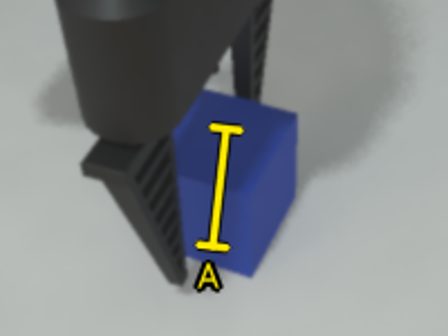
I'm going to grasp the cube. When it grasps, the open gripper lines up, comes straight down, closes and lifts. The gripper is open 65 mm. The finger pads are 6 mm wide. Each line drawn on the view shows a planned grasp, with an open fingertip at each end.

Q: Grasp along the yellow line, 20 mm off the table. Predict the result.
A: It's held firmly, and lifts cleanly.
